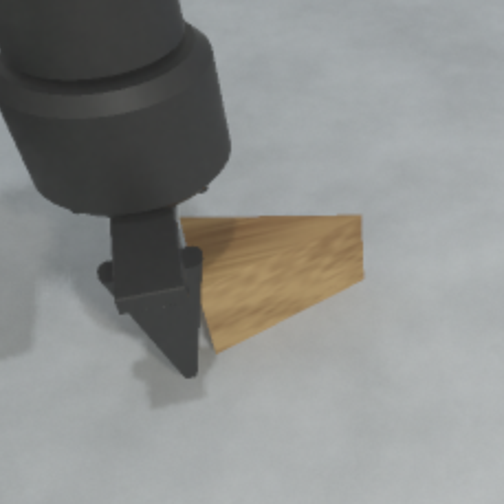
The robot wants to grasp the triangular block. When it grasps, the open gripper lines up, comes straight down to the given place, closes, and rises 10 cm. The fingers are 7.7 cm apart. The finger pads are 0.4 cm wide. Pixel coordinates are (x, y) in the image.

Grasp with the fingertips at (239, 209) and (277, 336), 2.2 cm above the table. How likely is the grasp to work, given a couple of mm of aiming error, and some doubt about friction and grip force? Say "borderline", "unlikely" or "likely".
likely
